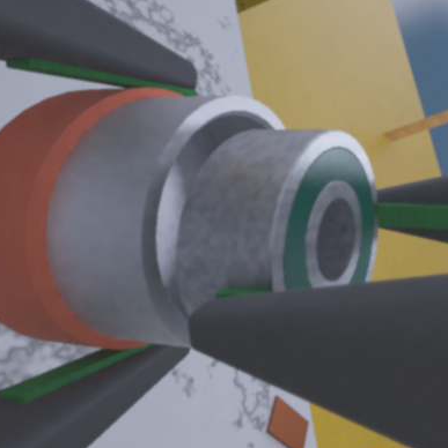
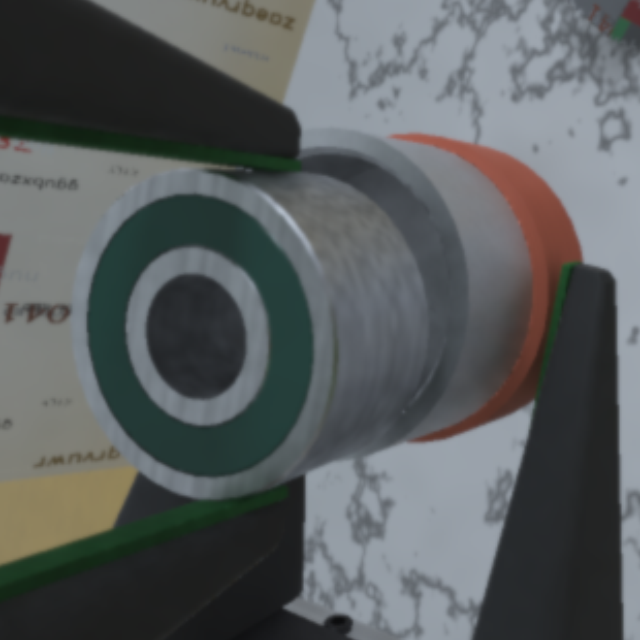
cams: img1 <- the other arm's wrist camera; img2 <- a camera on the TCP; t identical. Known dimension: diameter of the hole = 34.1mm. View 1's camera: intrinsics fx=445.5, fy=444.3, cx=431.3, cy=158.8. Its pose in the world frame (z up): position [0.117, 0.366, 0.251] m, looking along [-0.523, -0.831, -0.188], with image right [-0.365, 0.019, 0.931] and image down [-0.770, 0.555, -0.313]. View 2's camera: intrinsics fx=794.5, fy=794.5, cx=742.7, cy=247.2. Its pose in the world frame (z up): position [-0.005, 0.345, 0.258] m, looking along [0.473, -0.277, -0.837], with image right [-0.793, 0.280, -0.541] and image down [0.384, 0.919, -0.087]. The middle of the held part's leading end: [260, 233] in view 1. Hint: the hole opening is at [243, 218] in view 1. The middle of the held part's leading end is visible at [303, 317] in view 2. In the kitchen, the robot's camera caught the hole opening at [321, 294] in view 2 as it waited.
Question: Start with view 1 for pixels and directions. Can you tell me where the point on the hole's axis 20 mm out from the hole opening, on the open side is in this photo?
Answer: [358, 223]
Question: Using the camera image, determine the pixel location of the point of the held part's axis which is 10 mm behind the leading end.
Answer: [317, 237]
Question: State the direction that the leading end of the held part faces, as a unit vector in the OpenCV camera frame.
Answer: [-0.96, -0.02, 0.26]
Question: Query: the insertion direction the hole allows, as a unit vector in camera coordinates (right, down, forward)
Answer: [-0.98, -0.02, 0.21]
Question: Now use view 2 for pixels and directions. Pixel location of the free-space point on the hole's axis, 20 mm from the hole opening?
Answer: [163, 306]
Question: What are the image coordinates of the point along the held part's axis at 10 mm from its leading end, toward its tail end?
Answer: [226, 331]
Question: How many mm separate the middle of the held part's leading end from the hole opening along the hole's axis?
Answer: 4.4 mm
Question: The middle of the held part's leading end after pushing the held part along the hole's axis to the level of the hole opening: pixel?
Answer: [331, 314]
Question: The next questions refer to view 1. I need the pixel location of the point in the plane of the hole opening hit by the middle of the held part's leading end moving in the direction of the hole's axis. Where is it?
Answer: [236, 231]
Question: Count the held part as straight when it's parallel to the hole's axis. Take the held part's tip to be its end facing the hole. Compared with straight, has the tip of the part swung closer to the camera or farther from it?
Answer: farther
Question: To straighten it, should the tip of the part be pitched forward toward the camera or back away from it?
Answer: The tip should be pitched forward toward the camera.
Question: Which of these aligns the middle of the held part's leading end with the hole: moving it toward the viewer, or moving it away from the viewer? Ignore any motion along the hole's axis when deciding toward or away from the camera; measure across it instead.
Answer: away
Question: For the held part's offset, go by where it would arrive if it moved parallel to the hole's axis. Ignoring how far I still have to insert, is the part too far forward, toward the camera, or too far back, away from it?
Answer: It's too far forward.
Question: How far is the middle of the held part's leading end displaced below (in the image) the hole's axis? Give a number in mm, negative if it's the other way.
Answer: +2.2
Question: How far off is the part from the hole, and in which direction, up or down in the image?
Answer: 2.2 mm down
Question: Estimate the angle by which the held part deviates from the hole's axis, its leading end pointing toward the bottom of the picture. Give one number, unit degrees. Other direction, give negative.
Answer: -1
